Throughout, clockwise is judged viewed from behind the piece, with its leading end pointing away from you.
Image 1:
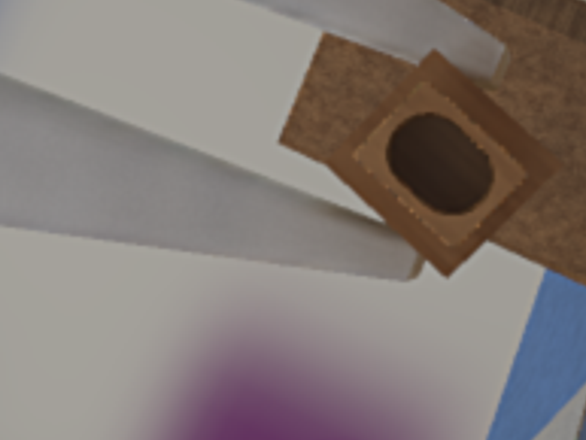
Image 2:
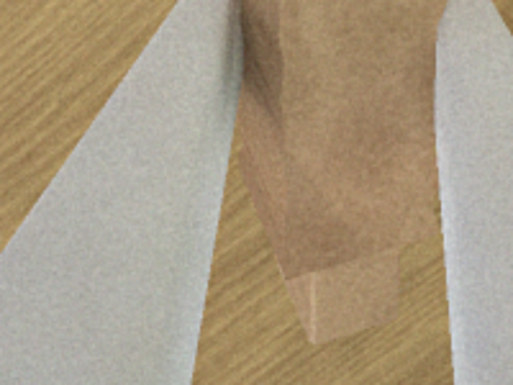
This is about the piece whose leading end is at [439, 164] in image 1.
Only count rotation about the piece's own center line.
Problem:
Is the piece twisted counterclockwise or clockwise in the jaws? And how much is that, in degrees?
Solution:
counterclockwise, 22°

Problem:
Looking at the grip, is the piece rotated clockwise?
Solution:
no
